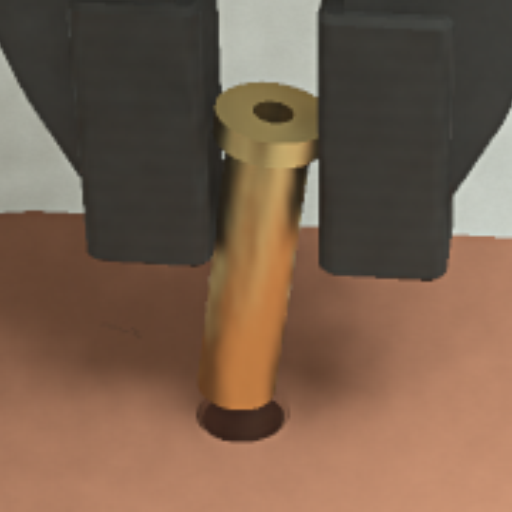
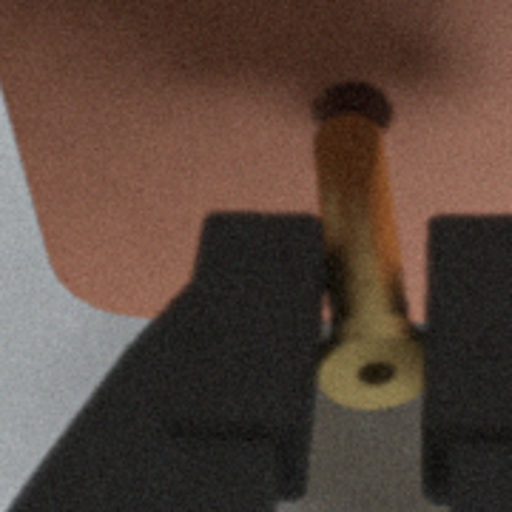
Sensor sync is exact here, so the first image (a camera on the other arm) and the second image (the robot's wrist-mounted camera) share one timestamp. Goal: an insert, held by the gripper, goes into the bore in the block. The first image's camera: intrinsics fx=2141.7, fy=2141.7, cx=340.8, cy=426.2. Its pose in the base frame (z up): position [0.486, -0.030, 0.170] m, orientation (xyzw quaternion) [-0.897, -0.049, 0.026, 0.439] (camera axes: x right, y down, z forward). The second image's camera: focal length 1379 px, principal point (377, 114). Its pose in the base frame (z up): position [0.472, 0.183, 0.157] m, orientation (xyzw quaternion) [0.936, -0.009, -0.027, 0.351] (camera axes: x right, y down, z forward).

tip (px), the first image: (236, 385)
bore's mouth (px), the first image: (243, 413)
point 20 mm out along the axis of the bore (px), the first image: (234, 198)
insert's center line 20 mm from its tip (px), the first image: (265, 171)
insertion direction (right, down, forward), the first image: [0.00, 0.79, 0.61]
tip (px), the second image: (348, 141)
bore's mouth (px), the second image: (354, 113)
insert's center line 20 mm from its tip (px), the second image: (370, 321)
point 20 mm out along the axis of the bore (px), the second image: (339, 284)
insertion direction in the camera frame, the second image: [0.04, -0.66, 0.75]
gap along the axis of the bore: 3.2 mm
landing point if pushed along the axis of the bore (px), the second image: (350, 117)
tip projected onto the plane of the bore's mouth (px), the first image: (237, 417)
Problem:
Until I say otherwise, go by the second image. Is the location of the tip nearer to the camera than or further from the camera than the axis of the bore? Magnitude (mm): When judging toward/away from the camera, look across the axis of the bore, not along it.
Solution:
further, 0.5 mm
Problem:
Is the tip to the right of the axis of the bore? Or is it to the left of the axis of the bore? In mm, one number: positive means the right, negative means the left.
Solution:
-0.3
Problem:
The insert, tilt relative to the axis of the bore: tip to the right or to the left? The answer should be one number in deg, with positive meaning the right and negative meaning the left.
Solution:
-8
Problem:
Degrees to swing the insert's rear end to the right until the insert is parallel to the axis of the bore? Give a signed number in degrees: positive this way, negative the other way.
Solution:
-8
